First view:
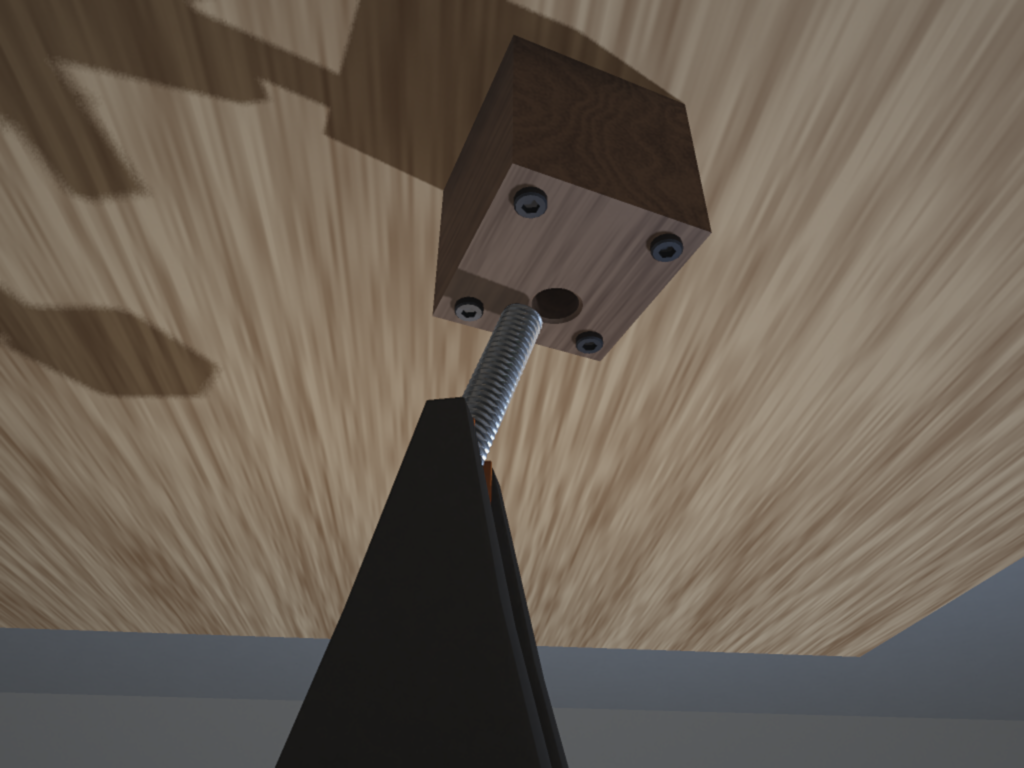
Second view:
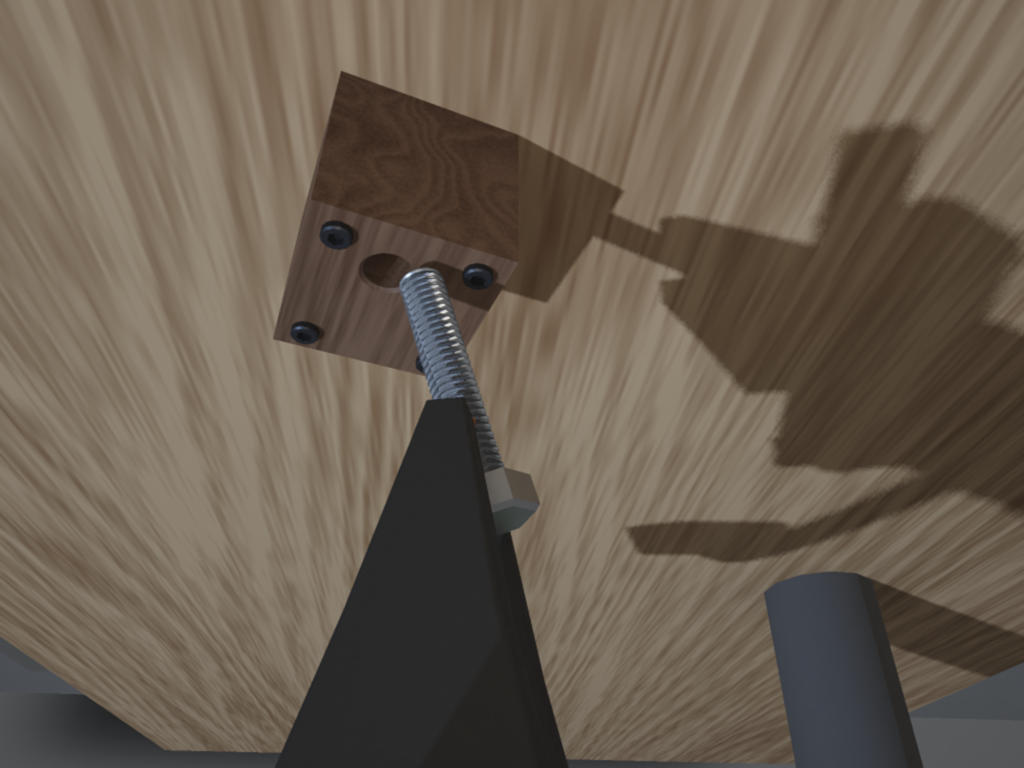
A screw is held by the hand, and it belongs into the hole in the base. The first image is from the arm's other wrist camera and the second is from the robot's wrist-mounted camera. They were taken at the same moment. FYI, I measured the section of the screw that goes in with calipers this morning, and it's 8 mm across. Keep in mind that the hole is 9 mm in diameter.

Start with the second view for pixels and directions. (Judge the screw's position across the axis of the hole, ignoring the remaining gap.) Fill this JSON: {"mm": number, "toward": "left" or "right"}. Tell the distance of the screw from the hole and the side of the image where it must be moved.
{"mm": 5.9, "toward": "left"}
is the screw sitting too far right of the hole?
yes
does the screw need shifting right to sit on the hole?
no
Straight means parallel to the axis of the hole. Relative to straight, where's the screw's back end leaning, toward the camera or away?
It's leaning away from the camera.
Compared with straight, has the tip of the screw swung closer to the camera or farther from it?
closer
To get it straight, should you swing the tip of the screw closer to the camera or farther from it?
farther
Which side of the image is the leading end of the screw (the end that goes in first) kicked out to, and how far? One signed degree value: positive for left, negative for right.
18°
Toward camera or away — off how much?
1.8 mm toward the camera.
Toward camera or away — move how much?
1.8 mm away from the camera.
